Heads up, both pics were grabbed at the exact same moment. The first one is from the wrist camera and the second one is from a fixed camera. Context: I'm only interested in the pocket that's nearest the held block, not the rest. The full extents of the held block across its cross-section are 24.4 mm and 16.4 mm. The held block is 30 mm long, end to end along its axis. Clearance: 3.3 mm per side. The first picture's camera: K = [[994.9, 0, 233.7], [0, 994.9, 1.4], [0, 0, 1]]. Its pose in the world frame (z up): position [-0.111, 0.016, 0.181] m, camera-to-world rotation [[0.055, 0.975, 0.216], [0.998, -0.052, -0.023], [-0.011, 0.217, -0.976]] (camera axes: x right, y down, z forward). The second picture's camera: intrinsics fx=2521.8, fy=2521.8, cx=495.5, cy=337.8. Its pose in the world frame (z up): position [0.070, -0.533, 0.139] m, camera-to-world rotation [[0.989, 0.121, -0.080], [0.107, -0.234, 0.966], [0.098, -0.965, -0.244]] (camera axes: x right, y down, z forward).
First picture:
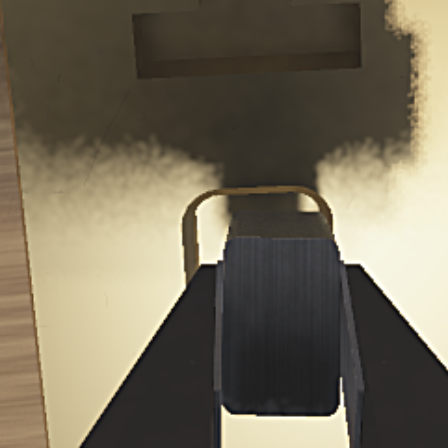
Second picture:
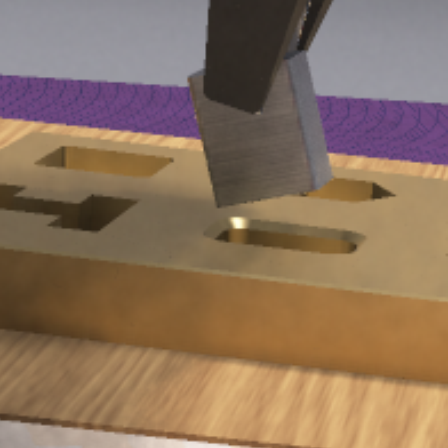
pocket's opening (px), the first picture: [260, 278]
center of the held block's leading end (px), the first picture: [278, 283]
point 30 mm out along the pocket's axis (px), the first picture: [263, 376]
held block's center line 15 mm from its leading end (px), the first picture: [279, 303]
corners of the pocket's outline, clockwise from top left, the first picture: [190, 201], [321, 194], [327, 353], [201, 358]
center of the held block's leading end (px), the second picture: [275, 192]
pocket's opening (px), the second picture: [285, 235]
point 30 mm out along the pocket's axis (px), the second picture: [296, 103]
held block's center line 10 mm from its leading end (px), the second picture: [265, 149]
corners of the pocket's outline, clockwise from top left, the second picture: [207, 237], [229, 218], [361, 233], [345, 254]
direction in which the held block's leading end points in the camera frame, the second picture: [0.20, 0.96, 0.21]
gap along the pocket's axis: 9 mm
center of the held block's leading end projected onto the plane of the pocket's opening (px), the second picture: [272, 231]
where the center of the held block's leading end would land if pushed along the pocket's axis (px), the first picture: [276, 258]
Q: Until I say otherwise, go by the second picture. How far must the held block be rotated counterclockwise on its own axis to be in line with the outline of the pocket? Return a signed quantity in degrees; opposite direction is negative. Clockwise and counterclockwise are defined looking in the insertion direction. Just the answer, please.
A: 3.2
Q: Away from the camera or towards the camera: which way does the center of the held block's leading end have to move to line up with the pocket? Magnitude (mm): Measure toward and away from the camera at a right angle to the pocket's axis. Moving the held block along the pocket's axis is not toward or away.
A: 4 mm towards
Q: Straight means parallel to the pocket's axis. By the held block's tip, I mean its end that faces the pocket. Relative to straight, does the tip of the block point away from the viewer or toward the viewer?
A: toward
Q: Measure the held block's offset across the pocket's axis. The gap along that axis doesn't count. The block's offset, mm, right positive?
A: -3 mm
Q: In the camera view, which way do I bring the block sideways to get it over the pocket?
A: To the right
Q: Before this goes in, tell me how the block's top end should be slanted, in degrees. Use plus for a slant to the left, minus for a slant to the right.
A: -16.9°
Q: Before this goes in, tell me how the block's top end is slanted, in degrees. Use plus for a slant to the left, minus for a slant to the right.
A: +16.9°
